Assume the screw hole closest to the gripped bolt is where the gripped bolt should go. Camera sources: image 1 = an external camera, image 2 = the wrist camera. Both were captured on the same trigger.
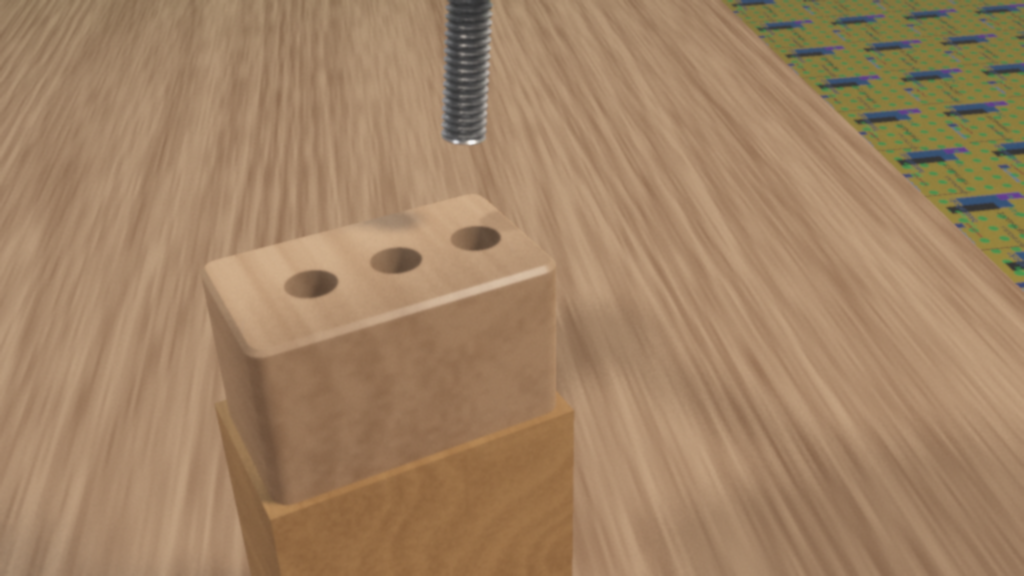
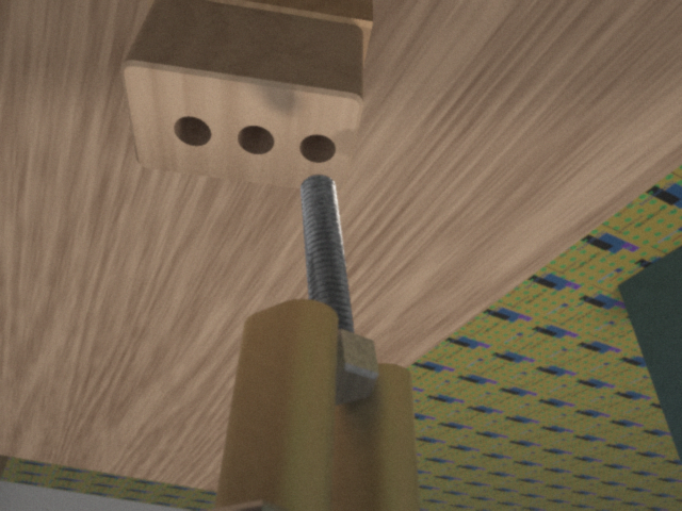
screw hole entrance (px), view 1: (475, 238)
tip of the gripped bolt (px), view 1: (463, 138)
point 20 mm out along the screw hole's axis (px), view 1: (472, 156)
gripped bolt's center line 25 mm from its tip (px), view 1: (468, 22)
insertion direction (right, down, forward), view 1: [0.02, 0.85, 0.53]
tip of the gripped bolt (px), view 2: (317, 186)
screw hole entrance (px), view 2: (317, 148)
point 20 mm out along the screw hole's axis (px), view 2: (313, 194)
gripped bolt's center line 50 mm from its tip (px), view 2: (333, 338)
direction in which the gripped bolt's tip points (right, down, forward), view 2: [-0.10, -0.75, 0.65]
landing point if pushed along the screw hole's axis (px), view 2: (321, 136)
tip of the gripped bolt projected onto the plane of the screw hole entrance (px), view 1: (467, 227)

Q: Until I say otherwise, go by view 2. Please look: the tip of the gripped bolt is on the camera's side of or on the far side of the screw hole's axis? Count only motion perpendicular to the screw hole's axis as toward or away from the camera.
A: camera's side

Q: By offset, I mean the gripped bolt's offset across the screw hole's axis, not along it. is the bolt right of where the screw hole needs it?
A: yes

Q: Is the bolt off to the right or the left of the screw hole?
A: It's off to the right.

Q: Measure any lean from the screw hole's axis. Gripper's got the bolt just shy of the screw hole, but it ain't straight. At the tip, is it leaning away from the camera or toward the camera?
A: Away

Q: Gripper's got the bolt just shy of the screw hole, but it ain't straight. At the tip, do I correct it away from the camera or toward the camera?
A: Toward

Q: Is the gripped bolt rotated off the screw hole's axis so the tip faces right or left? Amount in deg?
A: left, 7.0 deg

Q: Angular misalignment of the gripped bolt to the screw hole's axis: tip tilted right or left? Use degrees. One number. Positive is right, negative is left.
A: -7.0

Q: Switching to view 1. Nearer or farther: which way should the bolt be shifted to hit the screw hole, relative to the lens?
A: Nearer

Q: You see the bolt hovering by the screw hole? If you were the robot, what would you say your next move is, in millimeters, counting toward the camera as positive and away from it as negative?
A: +4.9 mm
